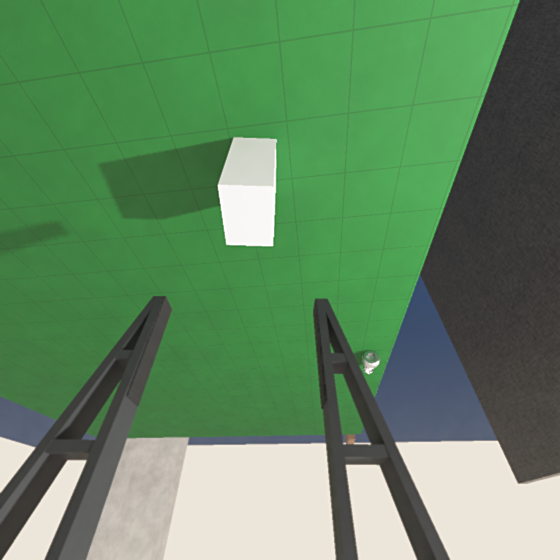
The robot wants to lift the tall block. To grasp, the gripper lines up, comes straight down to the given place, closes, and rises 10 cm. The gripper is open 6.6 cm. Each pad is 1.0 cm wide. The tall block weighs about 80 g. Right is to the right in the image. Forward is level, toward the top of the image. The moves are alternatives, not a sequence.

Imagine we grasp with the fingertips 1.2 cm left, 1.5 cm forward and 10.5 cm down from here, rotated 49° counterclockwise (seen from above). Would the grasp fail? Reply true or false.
true

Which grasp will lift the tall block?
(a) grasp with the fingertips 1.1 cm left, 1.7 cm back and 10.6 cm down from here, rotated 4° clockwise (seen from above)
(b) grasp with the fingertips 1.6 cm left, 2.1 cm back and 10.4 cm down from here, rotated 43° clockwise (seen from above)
(a)

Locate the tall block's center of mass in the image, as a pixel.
(252, 189)
